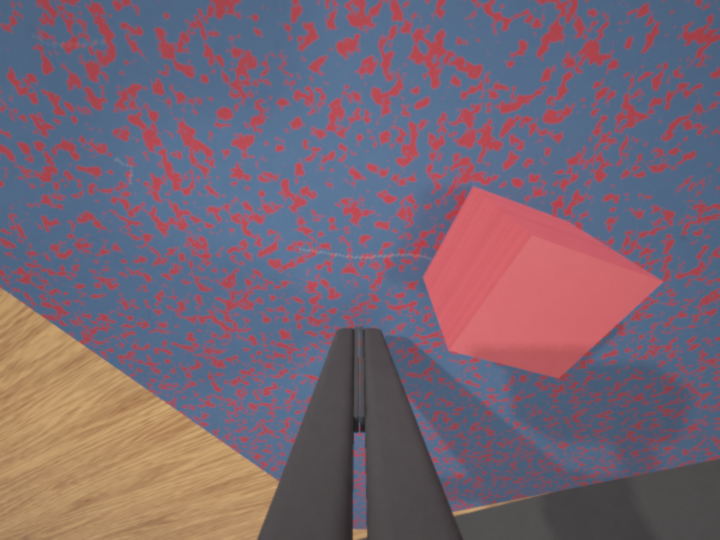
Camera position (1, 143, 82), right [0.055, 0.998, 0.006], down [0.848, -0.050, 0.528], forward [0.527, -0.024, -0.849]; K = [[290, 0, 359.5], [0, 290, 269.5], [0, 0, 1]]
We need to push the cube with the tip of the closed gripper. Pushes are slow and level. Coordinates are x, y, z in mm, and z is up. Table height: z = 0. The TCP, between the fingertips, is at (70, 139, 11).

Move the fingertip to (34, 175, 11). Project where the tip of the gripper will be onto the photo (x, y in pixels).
(486, 228)

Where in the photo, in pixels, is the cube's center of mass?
(514, 278)

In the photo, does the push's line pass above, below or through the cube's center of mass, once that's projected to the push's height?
Above it

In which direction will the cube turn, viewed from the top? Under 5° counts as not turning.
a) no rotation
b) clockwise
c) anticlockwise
b
